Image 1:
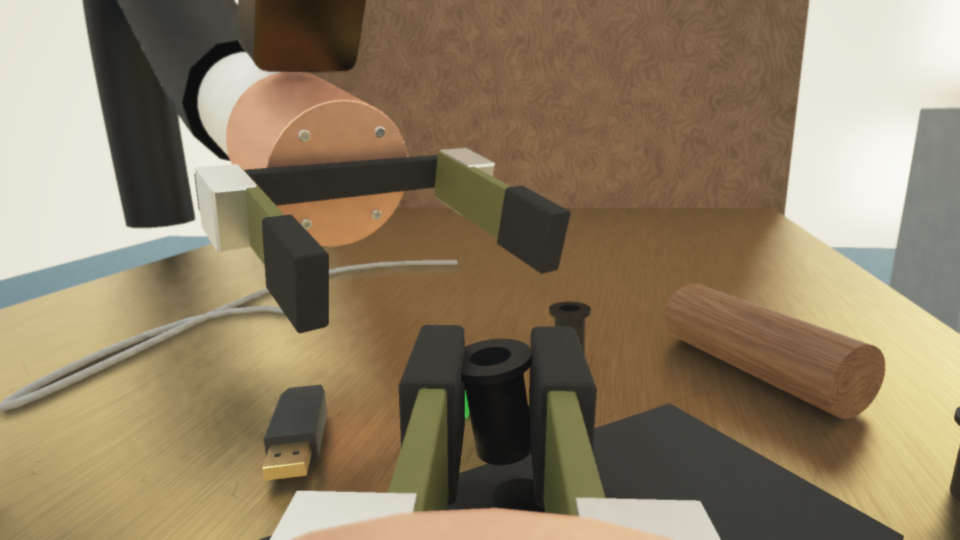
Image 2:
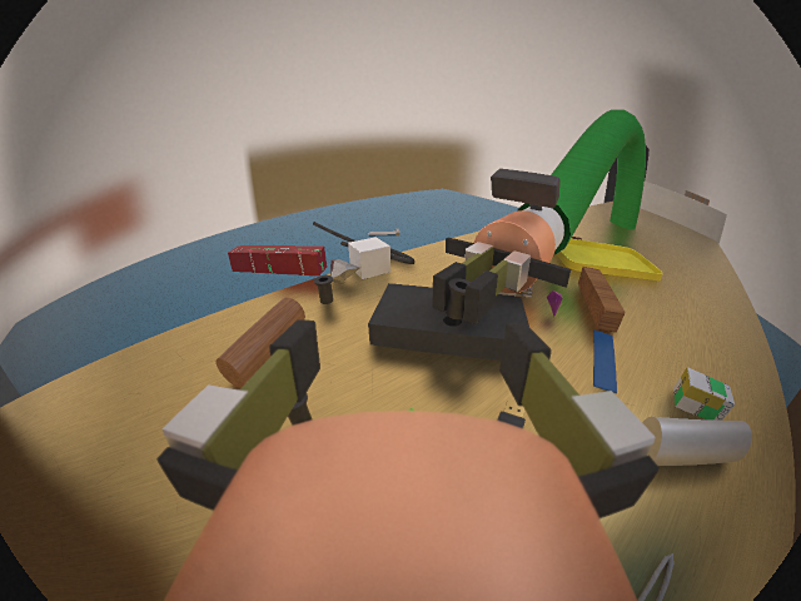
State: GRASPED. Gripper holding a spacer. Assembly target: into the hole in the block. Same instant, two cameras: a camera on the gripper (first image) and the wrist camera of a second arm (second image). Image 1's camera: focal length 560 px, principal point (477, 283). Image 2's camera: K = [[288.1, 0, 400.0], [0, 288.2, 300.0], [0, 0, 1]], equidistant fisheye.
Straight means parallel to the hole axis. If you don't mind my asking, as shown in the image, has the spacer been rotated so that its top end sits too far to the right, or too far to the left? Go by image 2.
Its top end sits 6° too far to the right.

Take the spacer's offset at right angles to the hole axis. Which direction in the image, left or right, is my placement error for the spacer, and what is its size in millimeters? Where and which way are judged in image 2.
Right, 1.2 mm

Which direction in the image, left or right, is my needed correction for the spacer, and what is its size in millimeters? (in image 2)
Left, 1.2 mm

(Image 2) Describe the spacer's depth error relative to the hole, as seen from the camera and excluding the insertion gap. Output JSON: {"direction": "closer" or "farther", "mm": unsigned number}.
{"direction": "closer", "mm": 5.4}

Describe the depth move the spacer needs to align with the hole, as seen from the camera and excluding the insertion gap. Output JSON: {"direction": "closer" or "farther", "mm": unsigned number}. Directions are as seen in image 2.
{"direction": "farther", "mm": 5.4}
